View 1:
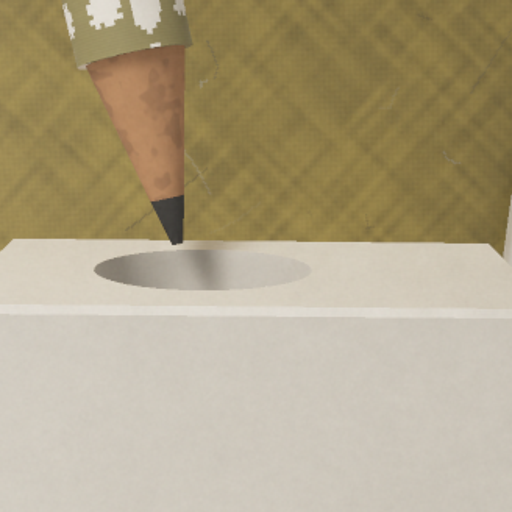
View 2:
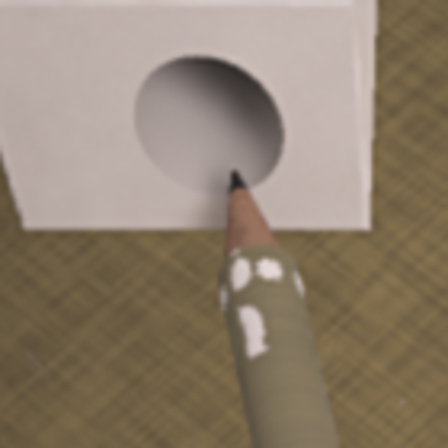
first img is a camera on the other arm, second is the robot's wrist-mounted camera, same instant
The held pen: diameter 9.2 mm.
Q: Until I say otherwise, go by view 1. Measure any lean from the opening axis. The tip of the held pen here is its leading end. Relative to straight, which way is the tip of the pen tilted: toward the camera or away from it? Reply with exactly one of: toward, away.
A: toward
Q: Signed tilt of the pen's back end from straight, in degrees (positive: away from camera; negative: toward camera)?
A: +6.7°
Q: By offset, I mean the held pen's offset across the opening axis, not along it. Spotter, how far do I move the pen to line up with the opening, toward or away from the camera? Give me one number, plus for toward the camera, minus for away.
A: +4.7 mm
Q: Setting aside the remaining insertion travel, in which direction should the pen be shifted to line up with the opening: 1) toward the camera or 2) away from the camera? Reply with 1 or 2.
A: 1
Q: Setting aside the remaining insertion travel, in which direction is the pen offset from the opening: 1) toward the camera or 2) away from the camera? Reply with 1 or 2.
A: 2
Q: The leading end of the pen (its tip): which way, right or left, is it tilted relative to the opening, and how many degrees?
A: Right, 12.3°
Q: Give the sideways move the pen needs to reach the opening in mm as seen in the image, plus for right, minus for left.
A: +2.0 mm
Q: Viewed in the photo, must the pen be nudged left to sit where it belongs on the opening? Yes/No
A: No
